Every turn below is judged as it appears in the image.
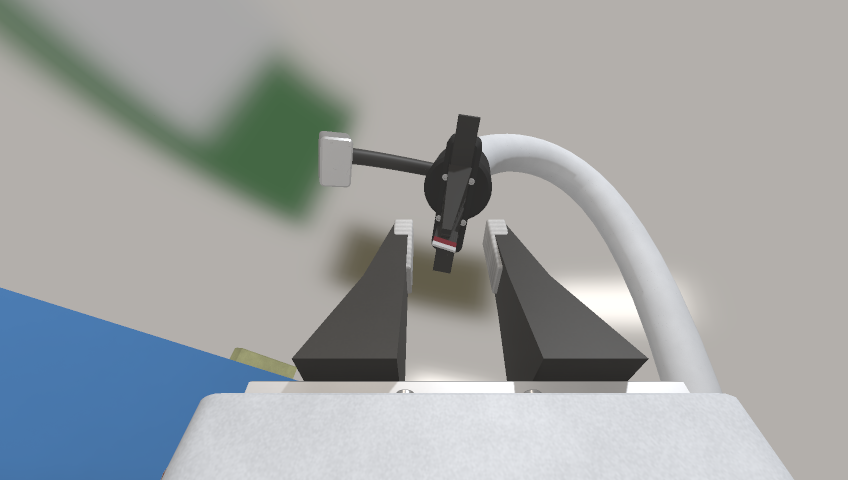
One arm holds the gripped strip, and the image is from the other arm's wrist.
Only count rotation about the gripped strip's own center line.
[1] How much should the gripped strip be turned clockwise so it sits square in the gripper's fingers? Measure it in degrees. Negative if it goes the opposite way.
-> -8
